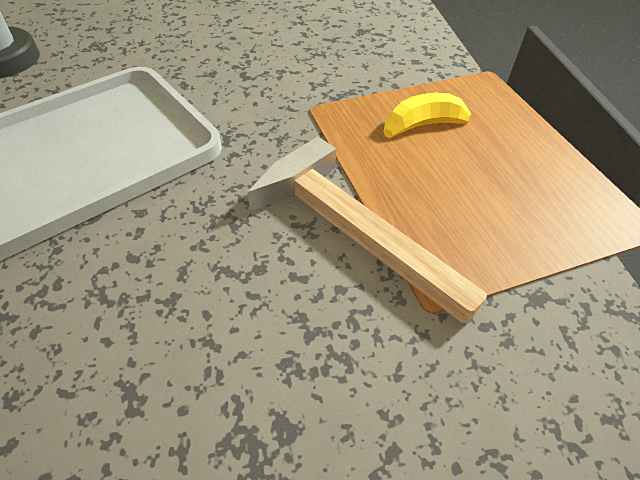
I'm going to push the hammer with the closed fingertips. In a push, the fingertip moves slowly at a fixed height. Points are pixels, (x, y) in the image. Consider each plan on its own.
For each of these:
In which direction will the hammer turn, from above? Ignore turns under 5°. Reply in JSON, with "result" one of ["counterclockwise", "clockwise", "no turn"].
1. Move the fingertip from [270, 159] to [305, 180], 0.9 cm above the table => {"result": "no turn"}
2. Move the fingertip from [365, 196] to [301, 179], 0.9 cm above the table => {"result": "clockwise"}
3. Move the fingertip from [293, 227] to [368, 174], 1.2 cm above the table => {"result": "counterclockwise"}
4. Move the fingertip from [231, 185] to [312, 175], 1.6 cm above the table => {"result": "counterclockwise"}
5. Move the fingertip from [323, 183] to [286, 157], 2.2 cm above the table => {"result": "no turn"}
